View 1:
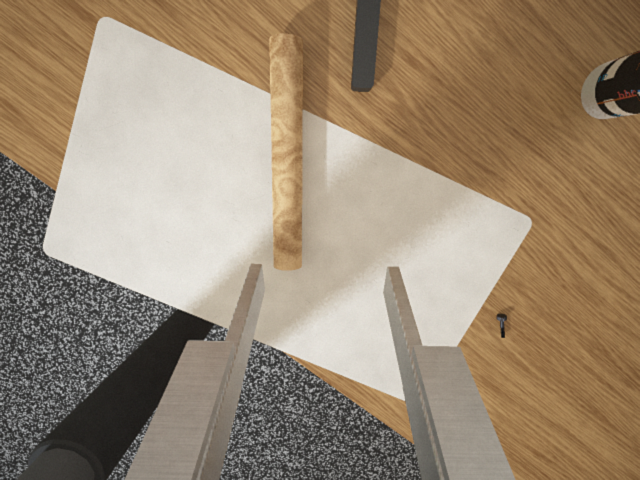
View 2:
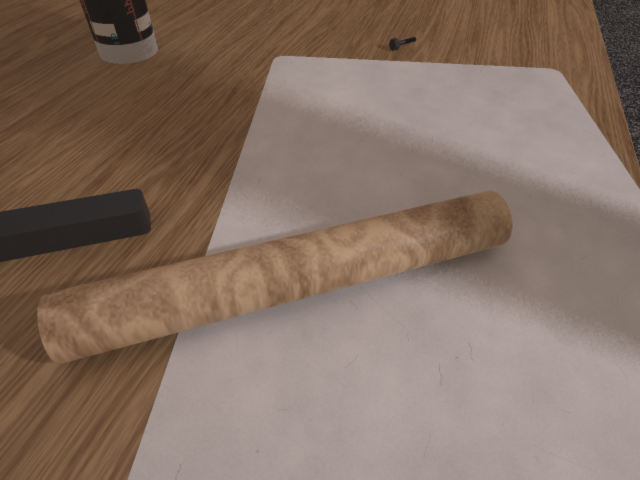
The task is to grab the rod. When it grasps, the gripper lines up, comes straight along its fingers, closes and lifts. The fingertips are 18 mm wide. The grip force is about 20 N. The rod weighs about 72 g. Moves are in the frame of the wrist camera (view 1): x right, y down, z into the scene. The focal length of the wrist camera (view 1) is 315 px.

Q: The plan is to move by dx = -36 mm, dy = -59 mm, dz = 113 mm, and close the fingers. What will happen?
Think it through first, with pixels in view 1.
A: Open fingertips: [245, 193] and [315, 194]
Their height above the table: 38 mm
Way in: clear.
Between the pads: nothing. They close 7 mm short of it.
Answer: The fingers miss it, and close on air.

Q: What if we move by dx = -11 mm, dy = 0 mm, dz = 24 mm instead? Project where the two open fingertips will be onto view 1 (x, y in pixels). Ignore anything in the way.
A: [251, 273] and [356, 275]

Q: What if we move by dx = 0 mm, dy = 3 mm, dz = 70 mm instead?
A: [281, 270] and [364, 271]
